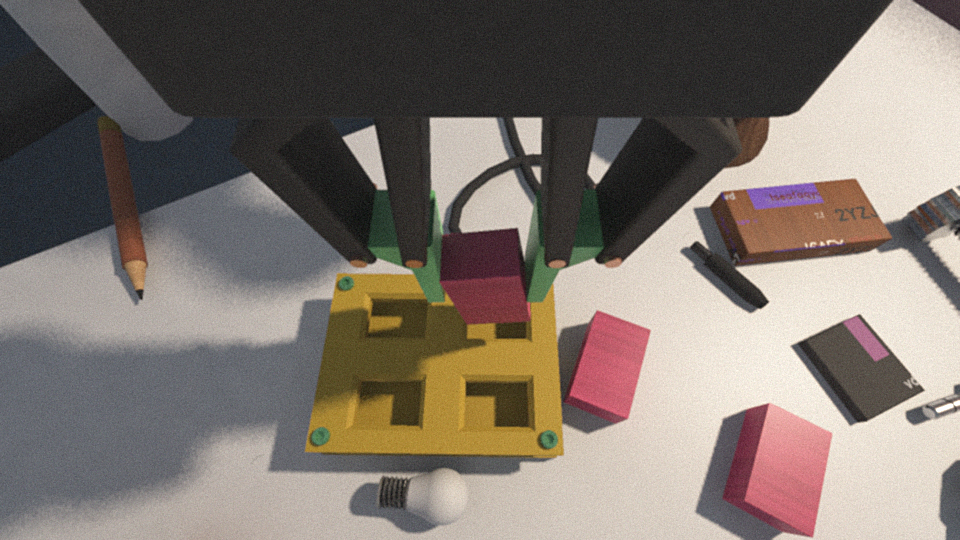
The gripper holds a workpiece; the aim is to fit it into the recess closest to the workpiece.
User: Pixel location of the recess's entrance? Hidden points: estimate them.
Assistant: (496, 317)

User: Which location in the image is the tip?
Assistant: (498, 302)

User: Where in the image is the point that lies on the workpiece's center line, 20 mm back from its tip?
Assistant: (490, 282)

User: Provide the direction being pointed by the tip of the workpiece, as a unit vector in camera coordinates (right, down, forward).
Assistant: [0.17, 0.42, 0.89]

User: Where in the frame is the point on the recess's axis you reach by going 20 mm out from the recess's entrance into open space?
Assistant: (498, 299)

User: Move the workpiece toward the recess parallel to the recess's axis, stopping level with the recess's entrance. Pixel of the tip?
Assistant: (497, 317)

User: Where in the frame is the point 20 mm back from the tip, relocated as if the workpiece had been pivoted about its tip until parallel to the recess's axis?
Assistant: (499, 281)

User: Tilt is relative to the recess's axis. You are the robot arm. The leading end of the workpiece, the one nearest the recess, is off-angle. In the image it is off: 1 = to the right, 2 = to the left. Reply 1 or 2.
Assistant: 1

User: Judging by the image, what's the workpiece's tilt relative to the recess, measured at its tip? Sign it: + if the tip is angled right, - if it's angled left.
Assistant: 10°

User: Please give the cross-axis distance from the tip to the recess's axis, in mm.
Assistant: 0.2
